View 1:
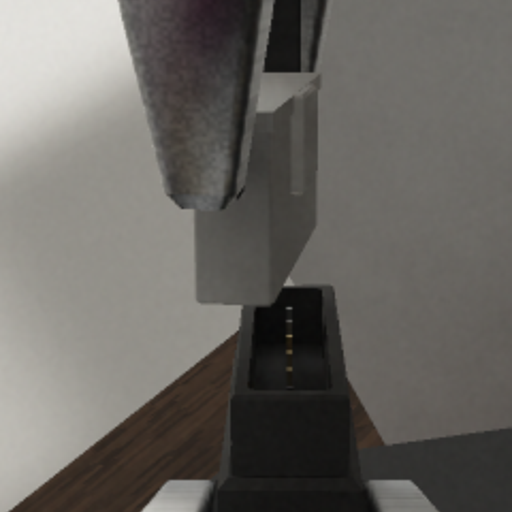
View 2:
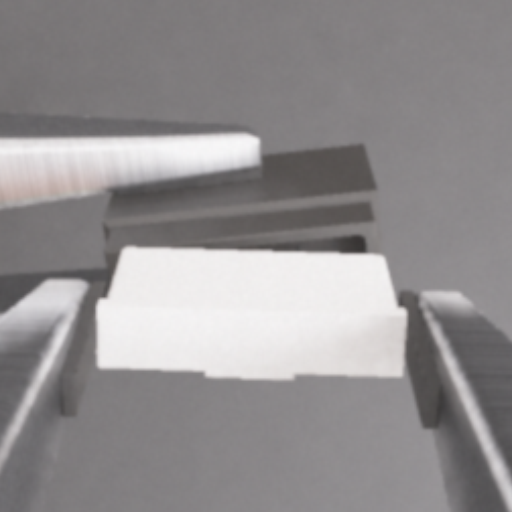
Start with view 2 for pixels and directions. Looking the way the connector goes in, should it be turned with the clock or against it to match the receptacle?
Against it

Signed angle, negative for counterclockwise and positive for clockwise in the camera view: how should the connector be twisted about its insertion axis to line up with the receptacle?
-8°

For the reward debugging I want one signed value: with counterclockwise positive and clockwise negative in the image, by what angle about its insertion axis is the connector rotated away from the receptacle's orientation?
-8°

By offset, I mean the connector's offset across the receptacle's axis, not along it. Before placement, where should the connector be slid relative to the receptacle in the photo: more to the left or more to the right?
It should be slid more to the left.

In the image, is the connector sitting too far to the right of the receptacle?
Yes

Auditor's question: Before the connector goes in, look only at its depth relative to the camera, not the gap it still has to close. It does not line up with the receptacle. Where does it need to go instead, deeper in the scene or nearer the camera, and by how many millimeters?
Deeper in the scene, 3.4 mm

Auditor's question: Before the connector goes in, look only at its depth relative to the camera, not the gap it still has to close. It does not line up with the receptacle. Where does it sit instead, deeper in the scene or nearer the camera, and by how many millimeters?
Nearer the camera, 3.4 mm
